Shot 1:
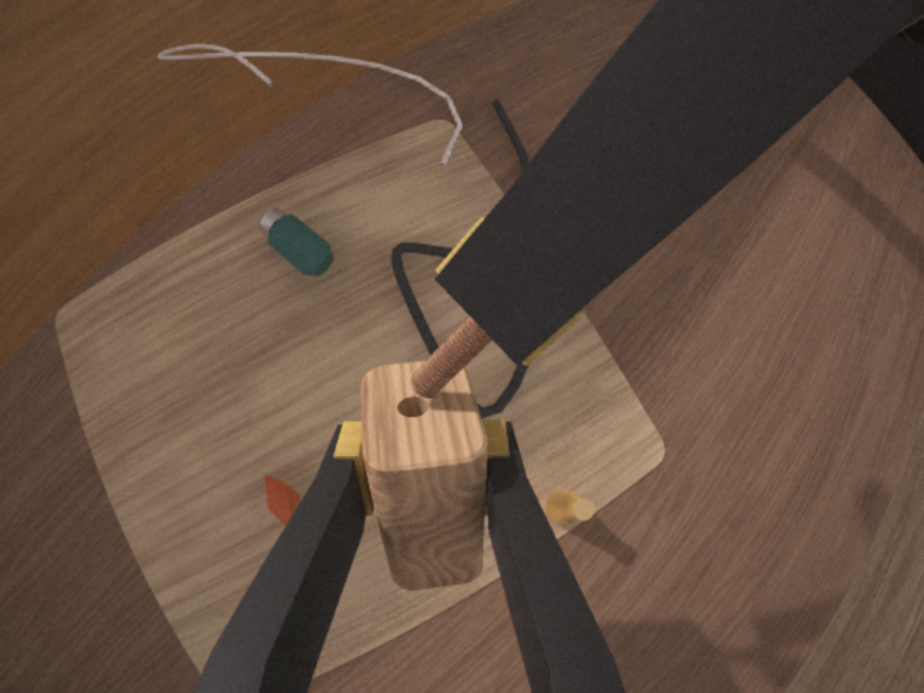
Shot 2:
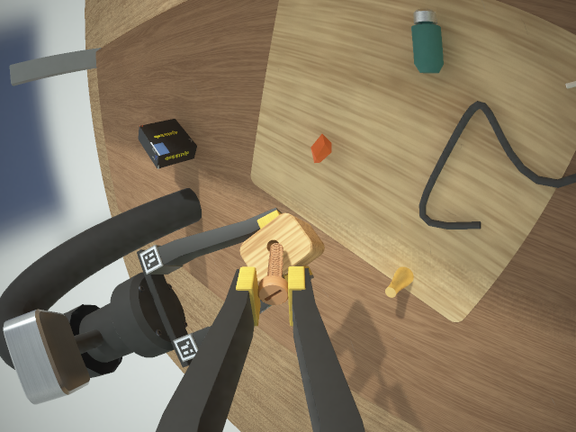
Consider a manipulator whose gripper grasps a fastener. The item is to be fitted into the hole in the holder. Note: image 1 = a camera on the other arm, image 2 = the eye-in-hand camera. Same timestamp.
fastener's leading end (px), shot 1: [422, 386]
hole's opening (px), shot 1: [412, 406]
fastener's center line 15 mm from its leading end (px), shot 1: [457, 351]
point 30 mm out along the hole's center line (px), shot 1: [403, 305]
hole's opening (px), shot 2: [273, 246]
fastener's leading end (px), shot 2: [276, 248]
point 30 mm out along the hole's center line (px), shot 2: [256, 245]
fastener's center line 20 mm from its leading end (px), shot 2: [275, 270]
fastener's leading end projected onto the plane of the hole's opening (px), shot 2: [278, 248]
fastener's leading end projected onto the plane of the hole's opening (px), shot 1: [423, 400]
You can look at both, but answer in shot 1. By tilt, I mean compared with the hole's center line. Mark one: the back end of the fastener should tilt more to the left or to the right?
left
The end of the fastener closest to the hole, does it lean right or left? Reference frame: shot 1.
It leans left.
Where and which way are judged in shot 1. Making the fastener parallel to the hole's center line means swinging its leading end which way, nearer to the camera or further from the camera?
nearer
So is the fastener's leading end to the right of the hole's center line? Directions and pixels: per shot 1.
yes
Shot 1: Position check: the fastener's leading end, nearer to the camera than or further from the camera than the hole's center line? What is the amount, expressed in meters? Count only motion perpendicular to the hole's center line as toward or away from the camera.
0.0023 m further
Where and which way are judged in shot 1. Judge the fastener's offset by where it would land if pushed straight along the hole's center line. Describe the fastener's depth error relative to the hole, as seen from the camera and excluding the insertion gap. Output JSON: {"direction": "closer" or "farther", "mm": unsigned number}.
{"direction": "farther", "mm": 2.3}
